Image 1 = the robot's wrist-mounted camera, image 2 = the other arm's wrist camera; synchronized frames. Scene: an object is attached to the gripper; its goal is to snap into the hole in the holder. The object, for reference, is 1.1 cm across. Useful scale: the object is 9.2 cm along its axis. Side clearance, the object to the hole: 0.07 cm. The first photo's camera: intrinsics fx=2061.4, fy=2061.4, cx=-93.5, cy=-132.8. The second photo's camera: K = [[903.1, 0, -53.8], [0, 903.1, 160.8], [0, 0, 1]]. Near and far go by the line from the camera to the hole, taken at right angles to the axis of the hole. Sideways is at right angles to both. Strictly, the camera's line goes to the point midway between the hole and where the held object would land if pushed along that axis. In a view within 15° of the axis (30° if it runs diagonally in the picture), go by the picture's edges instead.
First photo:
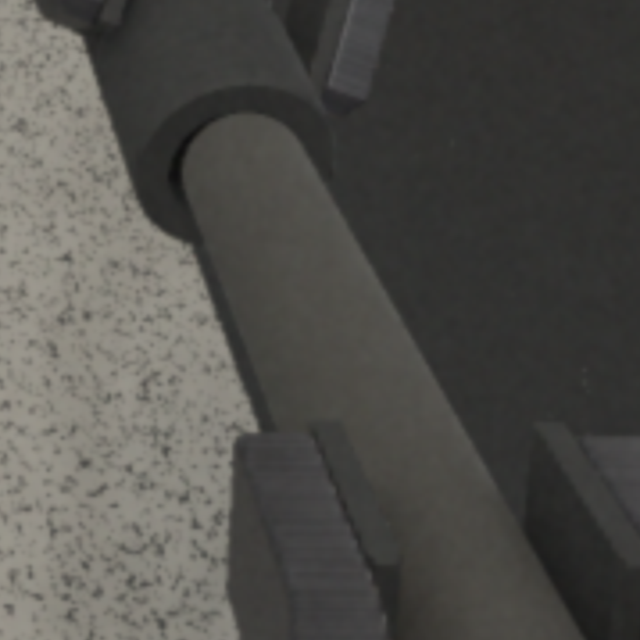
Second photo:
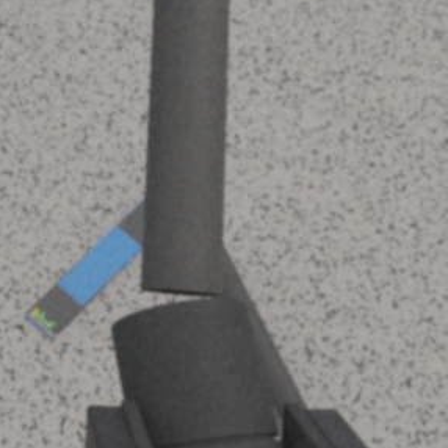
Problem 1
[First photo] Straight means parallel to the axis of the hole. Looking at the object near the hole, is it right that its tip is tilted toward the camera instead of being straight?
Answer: No

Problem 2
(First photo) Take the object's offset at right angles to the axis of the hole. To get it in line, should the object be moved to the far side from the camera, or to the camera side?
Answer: To the far side from the camera, 1.6 mm.

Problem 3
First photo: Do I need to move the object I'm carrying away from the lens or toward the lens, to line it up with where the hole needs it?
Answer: I need to move it away from the lens.

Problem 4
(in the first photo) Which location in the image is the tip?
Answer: (244, 172)

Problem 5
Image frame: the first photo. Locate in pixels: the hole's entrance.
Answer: (236, 168)

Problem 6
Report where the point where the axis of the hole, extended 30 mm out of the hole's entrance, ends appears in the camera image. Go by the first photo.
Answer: (332, 400)

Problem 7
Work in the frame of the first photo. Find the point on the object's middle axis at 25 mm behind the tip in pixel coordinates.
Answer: (299, 287)

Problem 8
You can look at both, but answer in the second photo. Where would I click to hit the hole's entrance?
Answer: (177, 316)

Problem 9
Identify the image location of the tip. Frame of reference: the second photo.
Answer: (180, 292)

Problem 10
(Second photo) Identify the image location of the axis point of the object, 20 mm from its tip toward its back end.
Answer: (185, 152)

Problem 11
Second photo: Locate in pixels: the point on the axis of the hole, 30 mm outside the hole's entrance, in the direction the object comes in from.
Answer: (135, 123)

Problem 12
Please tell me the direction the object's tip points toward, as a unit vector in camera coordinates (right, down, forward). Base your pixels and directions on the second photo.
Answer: [-0.09, 0.98, -0.19]

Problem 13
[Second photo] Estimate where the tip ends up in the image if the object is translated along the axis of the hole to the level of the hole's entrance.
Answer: (185, 313)

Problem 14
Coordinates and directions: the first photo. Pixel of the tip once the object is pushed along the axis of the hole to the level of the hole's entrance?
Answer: (236, 152)

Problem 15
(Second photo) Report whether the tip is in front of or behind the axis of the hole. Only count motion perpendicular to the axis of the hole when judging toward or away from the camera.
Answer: In front
